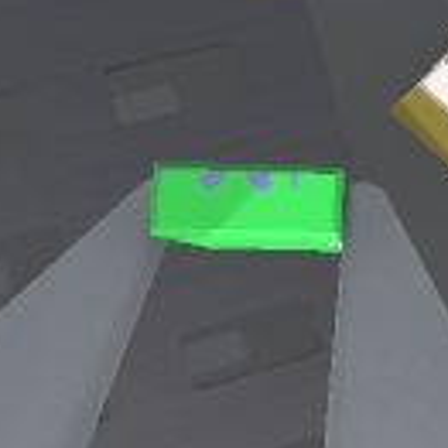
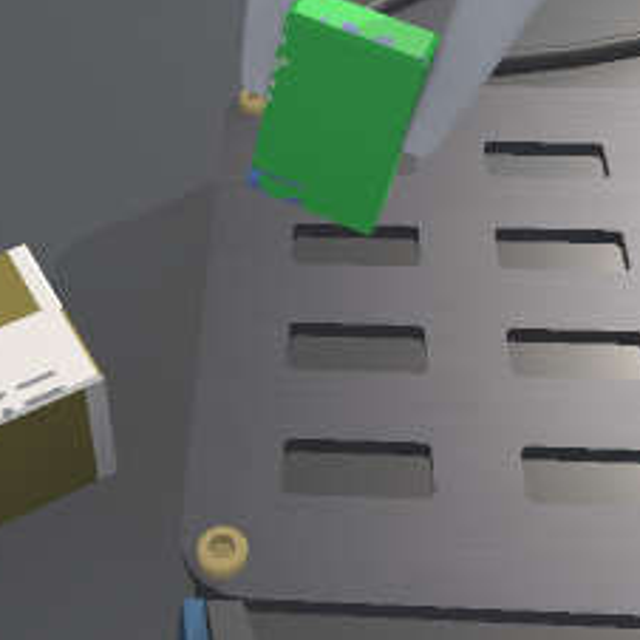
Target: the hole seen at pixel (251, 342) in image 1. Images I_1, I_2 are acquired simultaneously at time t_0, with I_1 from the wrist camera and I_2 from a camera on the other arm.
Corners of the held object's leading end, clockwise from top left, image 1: (212, 195), (347, 199), (346, 247), (209, 244)
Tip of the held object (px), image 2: (315, 197)
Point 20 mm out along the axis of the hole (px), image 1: (262, 351)
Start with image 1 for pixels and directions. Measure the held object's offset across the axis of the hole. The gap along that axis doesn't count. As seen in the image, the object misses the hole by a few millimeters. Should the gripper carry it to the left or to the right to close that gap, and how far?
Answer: To the left, 1.4 mm
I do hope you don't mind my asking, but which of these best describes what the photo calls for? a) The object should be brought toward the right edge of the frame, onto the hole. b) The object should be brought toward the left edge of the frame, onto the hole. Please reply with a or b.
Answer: b
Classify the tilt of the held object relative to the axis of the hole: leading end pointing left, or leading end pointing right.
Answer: Right
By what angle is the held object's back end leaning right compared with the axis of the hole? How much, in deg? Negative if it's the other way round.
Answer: -11
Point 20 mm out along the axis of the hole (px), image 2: (358, 145)
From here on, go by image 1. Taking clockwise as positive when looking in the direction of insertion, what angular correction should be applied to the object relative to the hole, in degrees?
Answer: -18°
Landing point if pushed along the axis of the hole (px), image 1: (263, 233)
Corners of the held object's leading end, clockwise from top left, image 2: (264, 160), (380, 206), (367, 236), (248, 188)
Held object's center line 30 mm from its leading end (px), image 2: (363, 25)
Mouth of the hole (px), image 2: (355, 244)
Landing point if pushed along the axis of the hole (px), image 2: (314, 318)
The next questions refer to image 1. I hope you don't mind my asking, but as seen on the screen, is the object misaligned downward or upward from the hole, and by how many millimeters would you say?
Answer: Upward, 15.9 mm
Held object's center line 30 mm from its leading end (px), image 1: (247, 201)
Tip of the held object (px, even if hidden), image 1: (279, 221)
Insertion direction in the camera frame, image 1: [-0.23, 0.11, 0.97]
